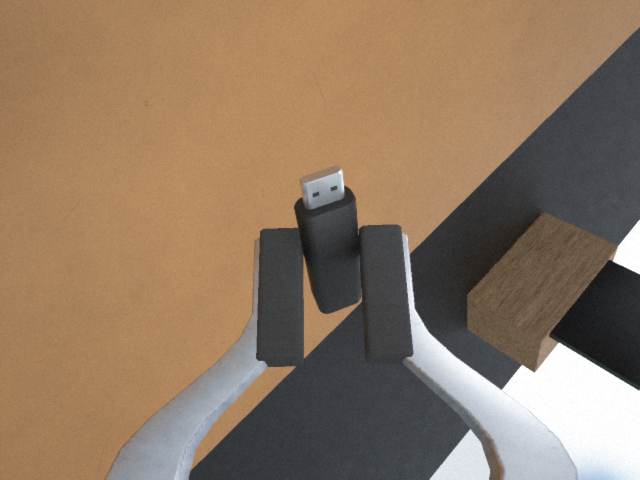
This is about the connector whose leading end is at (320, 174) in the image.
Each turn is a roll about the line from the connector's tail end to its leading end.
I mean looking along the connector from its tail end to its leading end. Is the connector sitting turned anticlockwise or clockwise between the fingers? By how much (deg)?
clockwise, 20°
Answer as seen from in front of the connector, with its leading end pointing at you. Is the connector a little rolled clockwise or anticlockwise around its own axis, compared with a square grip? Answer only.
anticlockwise
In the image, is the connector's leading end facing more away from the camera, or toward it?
toward
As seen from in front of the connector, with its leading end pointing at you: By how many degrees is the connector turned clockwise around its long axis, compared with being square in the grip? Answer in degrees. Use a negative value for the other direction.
-20
